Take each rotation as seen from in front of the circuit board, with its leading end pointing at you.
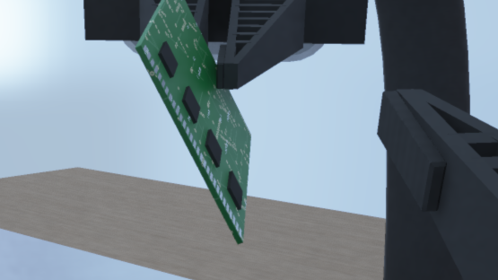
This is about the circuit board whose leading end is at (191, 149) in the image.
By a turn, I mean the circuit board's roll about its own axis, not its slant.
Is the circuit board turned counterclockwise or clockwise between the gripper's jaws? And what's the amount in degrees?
counterclockwise, 26°
